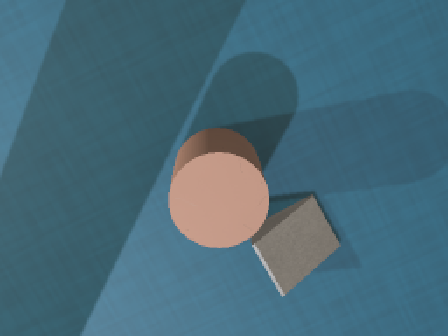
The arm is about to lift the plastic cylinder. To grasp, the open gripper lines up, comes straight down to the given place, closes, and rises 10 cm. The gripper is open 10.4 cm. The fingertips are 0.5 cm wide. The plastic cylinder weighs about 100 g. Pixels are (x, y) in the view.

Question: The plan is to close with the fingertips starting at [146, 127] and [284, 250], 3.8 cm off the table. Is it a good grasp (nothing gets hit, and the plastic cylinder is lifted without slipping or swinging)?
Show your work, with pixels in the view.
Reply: Way in: clear.
The fingers overlap it by 1.6 cm from their tips.
Width at the pads: 5.1 cm
Once gripped, the pads press on it head-on.
Weight: about 100 g
Center of mass: [218, 183], 0.1 cm horizontally from the middle of where it's gripped
The pads can hold that.
Answer: Yes.
